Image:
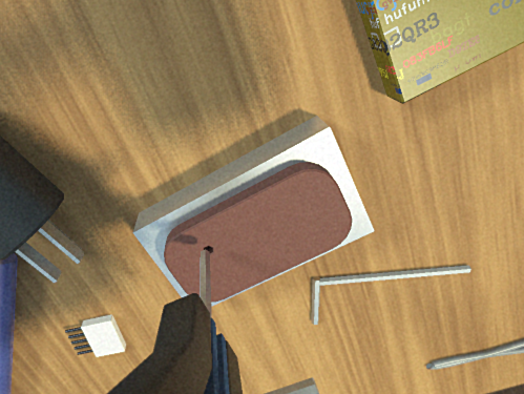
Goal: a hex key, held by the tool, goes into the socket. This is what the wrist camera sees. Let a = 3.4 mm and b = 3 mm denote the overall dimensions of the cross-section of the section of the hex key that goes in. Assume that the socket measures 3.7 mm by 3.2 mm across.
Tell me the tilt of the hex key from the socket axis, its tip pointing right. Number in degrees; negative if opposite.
0

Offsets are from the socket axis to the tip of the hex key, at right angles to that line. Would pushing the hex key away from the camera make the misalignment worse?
No

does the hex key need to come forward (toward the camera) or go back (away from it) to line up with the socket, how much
back, 3.3 mm

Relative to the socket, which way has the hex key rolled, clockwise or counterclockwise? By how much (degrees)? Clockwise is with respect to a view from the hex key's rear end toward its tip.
Hard to tell from this view: somewhere between 7° clockwise and 22° counterclockwise. I'd look again from closer, or from another side.
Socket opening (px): (208, 250)
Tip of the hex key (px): (204, 253)
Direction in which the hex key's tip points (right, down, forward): [-0.01, -0.49, 0.87]

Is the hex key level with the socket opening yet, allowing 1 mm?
No
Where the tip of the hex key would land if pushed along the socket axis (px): (204, 242)
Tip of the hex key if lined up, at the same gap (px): (208, 261)
